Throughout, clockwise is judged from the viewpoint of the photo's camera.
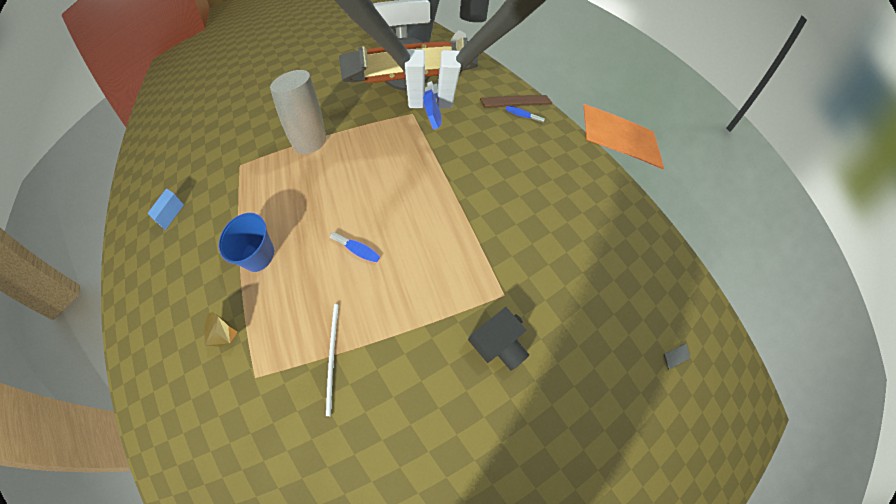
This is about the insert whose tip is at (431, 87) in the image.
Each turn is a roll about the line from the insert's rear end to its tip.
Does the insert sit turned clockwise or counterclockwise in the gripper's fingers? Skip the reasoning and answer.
Counterclockwise
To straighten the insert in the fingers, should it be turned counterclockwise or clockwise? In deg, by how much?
22.2° clockwise
